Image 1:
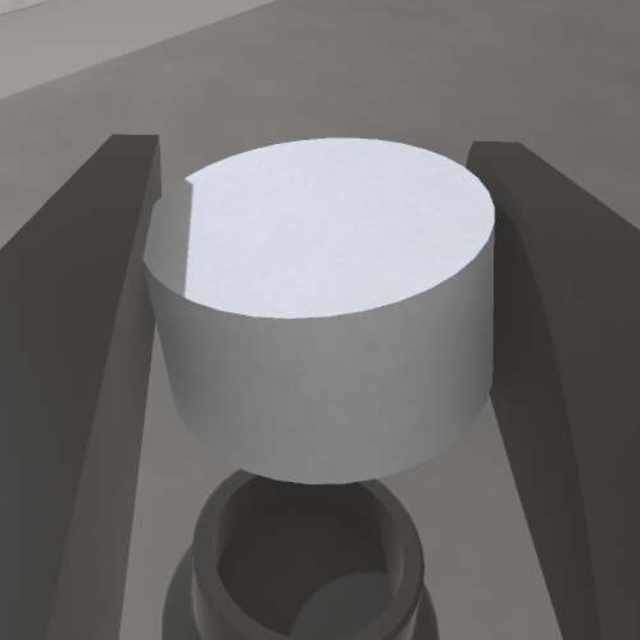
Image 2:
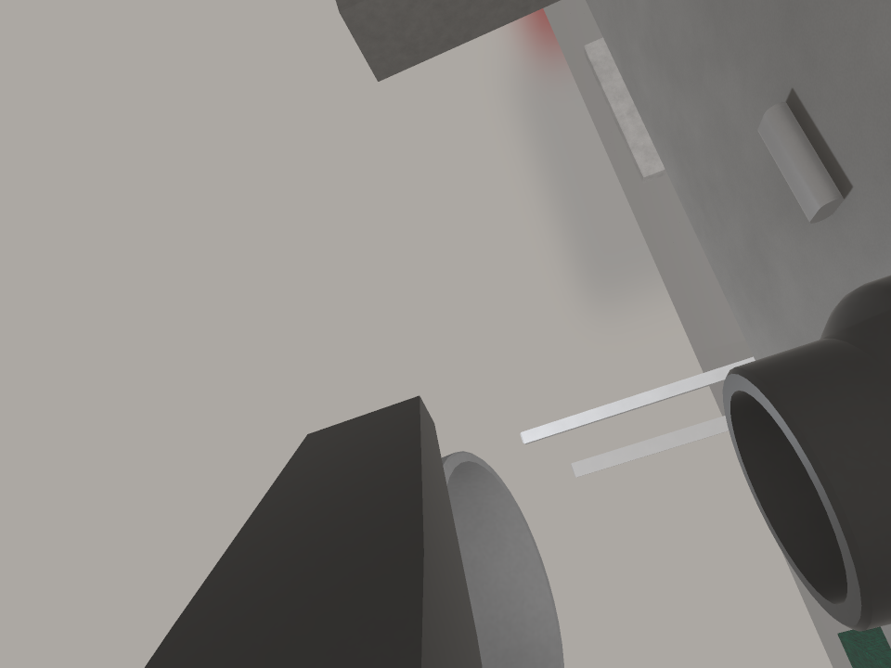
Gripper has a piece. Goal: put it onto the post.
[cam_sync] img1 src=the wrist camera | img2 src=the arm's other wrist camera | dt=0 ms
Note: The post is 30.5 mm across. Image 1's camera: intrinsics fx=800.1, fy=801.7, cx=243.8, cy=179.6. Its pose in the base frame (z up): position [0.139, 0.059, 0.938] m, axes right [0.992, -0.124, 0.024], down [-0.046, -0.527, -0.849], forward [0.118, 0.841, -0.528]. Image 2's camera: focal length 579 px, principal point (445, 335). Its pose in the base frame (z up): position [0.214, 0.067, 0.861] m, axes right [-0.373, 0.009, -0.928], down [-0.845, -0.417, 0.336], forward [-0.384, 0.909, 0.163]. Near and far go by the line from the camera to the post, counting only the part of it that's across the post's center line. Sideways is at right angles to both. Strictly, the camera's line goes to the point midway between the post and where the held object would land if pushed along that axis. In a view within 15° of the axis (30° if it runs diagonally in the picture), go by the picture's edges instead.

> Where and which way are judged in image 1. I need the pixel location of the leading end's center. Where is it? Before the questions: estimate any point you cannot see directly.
(327, 360)

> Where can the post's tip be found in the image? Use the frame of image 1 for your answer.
(308, 544)

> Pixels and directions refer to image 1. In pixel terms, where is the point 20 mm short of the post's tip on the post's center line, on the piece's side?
(319, 441)

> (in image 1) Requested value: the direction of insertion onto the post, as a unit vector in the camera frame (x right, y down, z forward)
[-0.02, 0.85, 0.53]

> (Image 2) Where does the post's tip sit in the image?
(780, 491)

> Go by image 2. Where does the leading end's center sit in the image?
(506, 580)

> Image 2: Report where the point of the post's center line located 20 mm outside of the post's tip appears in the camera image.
(614, 538)

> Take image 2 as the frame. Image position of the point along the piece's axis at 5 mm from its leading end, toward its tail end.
(472, 590)

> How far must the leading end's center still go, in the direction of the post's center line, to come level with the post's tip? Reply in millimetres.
34 mm

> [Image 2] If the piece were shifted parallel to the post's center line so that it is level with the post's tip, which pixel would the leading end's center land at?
(786, 501)

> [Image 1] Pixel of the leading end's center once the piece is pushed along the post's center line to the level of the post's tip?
(307, 553)

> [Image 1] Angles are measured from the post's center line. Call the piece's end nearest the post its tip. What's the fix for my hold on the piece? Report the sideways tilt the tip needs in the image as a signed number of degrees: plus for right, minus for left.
-10°

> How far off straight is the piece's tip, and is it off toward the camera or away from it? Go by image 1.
4°, toward the camera

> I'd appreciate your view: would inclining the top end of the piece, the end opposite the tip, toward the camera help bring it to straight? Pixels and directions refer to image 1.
Yes

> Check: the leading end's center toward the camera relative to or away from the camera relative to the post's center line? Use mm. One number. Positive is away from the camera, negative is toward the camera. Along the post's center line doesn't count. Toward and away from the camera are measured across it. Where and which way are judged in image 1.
-1

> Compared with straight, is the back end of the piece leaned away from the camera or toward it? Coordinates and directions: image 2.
Away from the camera

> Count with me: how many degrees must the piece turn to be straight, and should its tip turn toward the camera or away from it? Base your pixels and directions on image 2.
10 degrees, away from the camera.
